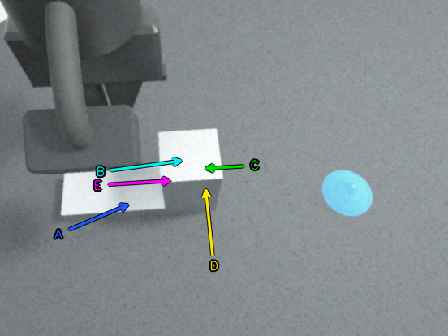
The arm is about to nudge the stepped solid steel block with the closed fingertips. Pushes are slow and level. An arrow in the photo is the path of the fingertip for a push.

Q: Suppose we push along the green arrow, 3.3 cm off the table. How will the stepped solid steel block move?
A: It slides along with almost no turn.
